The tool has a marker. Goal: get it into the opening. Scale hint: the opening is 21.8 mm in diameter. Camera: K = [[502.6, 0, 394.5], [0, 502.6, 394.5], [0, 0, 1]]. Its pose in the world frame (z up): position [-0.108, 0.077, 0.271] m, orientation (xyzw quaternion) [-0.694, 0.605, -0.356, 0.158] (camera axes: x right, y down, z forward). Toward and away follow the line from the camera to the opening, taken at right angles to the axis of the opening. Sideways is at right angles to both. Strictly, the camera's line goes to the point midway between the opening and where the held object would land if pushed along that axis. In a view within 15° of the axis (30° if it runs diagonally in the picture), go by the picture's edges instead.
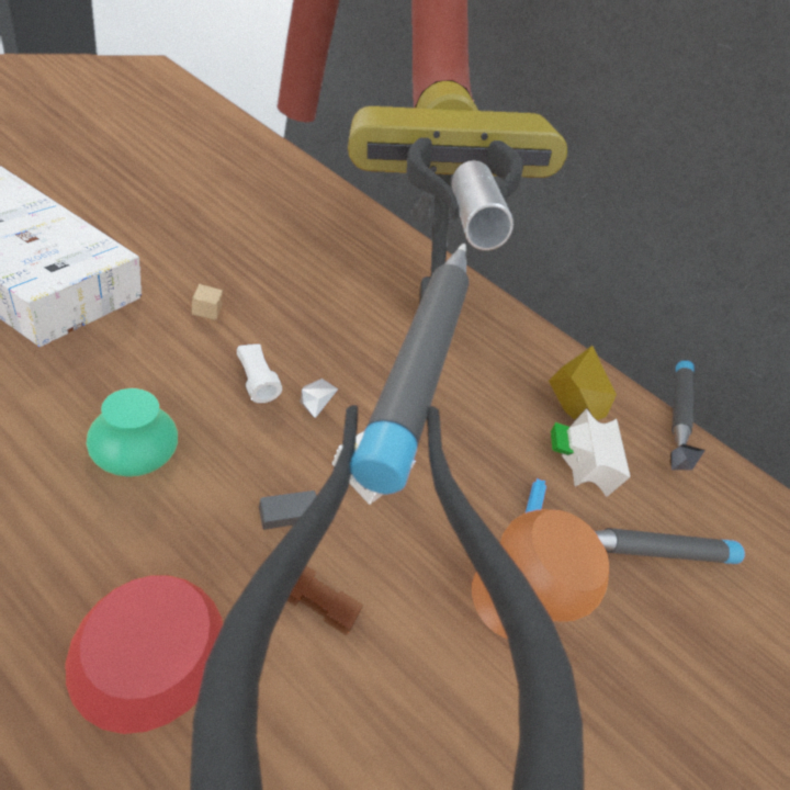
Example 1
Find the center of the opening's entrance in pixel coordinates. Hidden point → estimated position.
[489, 227]

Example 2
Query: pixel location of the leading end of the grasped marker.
[463, 245]

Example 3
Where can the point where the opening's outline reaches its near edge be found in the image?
[483, 208]

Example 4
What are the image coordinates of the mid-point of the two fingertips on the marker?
[392, 410]

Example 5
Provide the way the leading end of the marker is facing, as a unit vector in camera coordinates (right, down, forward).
[0.26, -0.65, 0.71]

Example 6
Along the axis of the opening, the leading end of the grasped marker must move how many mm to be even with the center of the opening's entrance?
13.2 mm

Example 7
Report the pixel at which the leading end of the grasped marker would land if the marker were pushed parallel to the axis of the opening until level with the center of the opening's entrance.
[460, 234]

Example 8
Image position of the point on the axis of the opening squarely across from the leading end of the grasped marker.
[493, 239]

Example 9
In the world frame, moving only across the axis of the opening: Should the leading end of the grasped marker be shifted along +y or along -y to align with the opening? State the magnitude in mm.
-y, 12.6 mm

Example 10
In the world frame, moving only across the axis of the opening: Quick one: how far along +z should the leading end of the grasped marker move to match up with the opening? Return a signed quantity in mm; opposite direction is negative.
+7.4

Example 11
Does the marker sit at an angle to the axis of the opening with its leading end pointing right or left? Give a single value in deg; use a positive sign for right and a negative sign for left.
+15

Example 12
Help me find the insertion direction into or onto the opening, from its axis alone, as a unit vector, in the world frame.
[1.00, 0.00, -0.10]

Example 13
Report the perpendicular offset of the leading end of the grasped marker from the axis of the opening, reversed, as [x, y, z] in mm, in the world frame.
[0.7, -12.6, 7.4]

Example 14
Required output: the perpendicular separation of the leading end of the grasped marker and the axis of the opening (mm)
14.6 mm
